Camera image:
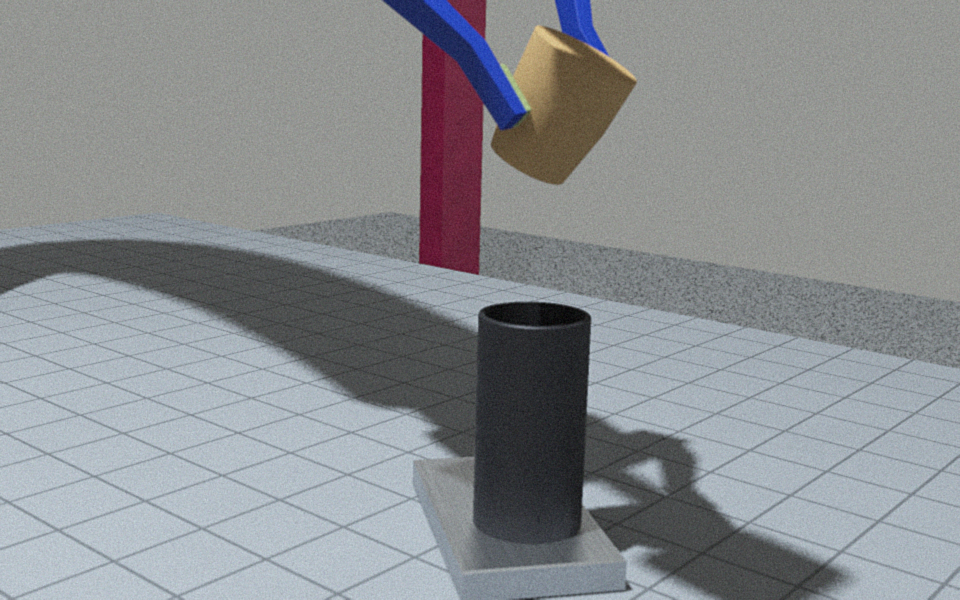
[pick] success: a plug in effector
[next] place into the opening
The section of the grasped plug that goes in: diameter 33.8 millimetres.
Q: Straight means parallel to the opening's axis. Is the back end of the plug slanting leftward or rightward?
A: It slants rightward.
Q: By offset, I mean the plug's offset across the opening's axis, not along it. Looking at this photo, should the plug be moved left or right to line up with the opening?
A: It should be moved right.
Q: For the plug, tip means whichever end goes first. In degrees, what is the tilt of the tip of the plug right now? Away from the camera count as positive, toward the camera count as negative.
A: +12°
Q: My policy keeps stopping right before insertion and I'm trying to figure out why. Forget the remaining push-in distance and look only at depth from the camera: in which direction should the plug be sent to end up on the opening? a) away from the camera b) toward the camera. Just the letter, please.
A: a
